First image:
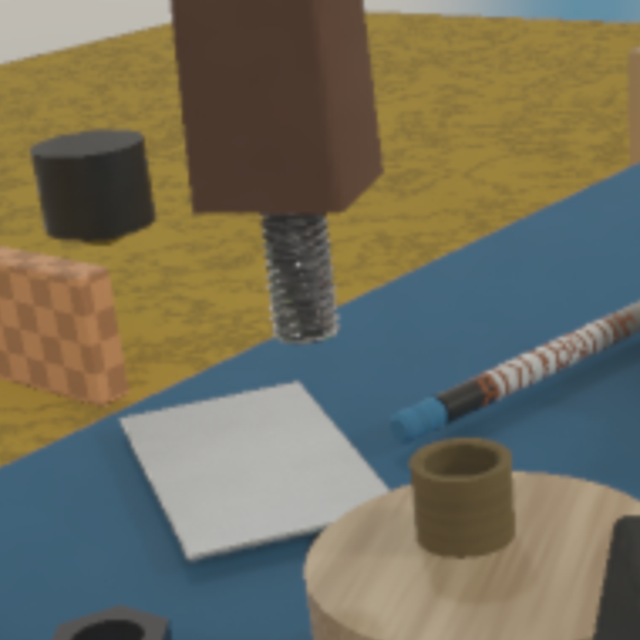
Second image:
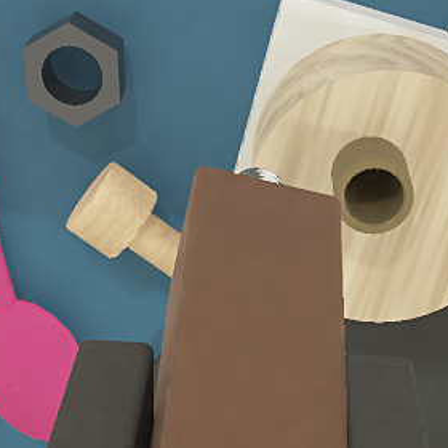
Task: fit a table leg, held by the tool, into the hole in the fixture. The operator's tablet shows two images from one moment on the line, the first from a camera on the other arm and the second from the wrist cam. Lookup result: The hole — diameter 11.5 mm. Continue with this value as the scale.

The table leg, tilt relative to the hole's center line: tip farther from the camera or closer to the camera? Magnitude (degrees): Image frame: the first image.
0°
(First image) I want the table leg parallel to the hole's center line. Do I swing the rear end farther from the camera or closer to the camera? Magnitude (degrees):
0°
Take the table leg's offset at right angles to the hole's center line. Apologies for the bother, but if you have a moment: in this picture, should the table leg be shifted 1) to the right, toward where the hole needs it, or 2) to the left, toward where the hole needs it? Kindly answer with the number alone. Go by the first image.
1
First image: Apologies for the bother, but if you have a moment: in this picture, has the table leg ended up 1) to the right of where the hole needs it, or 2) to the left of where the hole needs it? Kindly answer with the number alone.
2
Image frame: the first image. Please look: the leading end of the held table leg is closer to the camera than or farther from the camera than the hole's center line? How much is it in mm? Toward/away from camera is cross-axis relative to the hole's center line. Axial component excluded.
9.6 mm farther
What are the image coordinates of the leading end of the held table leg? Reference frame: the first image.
(306, 333)
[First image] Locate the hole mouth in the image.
(460, 459)
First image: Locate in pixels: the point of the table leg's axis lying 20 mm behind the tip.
(291, 202)
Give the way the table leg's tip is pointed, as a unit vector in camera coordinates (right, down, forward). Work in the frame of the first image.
[0.08, 0.90, 0.43]
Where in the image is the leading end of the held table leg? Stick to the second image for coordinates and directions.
(257, 193)
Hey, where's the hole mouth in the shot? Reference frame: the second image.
(374, 197)
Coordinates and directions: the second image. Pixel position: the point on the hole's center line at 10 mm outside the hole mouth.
(378, 219)
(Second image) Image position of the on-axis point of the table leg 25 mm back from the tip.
(253, 257)
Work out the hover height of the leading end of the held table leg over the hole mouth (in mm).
18.3
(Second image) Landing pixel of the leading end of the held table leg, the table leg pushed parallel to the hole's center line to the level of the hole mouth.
(259, 155)
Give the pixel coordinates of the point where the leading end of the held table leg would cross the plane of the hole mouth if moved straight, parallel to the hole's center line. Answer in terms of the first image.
(319, 445)
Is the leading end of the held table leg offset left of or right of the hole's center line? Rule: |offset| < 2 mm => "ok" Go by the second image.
Left
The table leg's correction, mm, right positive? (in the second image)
20.9 mm
